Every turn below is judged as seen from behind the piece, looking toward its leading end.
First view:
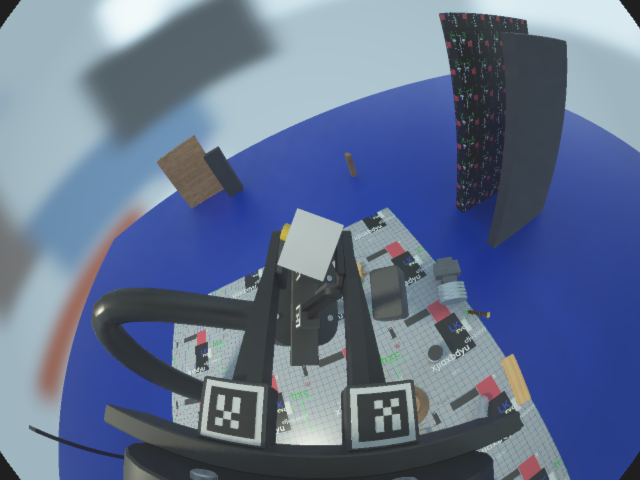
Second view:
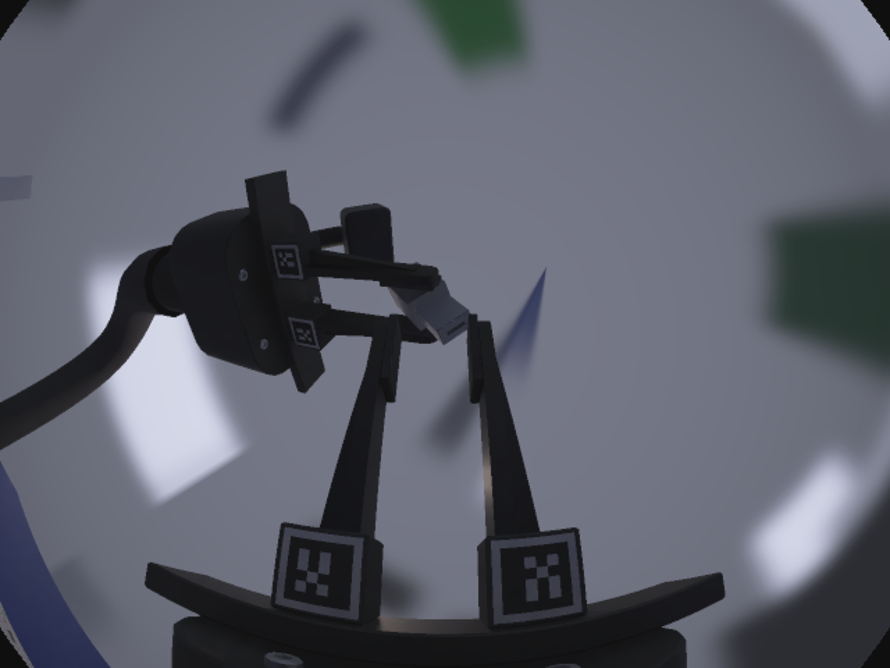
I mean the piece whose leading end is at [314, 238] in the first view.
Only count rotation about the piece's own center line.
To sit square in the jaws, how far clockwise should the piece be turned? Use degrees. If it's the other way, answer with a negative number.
-20

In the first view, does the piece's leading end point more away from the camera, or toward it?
away
